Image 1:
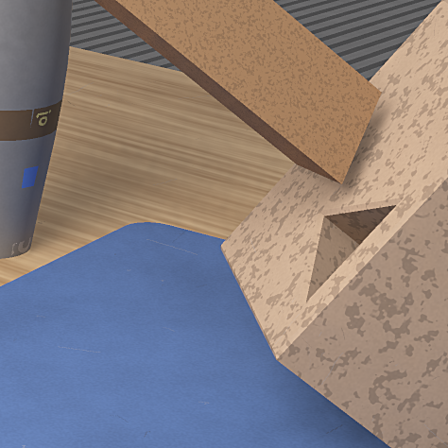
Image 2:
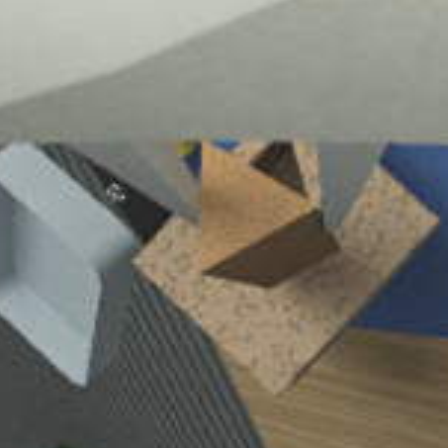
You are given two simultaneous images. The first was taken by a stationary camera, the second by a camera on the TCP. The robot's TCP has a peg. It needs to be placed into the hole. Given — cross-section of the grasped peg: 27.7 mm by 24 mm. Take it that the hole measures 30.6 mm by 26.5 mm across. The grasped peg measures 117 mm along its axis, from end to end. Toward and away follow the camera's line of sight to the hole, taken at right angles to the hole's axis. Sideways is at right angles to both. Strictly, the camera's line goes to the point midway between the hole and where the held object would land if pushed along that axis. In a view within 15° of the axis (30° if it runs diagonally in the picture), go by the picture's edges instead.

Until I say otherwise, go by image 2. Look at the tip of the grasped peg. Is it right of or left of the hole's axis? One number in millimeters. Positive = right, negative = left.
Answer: 7.1
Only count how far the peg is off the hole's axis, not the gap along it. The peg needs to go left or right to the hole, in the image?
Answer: Left
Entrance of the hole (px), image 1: (339, 239)
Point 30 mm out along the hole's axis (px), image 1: (241, 160)
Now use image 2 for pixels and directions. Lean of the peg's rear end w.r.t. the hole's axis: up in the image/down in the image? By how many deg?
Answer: Up, 1.1°
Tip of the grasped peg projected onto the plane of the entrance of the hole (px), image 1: (356, 161)
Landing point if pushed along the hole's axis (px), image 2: (295, 249)
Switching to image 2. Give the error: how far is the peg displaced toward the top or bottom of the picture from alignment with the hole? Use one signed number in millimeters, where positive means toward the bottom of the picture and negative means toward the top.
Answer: +26.0 mm
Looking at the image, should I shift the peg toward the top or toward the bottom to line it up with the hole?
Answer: Shift it toward the top of the image.
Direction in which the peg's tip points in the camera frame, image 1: [0.77, 0.56, 0.30]
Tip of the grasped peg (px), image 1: (339, 147)
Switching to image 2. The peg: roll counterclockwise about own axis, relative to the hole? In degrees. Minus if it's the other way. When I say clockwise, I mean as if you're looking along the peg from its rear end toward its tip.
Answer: 41.5
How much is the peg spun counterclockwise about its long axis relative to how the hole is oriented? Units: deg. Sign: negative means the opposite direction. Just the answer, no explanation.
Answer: 41.5
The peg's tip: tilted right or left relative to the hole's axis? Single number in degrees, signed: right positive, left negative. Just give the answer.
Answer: 1.2
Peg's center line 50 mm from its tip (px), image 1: (182, 17)
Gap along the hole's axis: 5.7 mm
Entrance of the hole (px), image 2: (275, 175)
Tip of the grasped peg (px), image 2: (294, 249)
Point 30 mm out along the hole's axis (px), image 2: (265, 161)
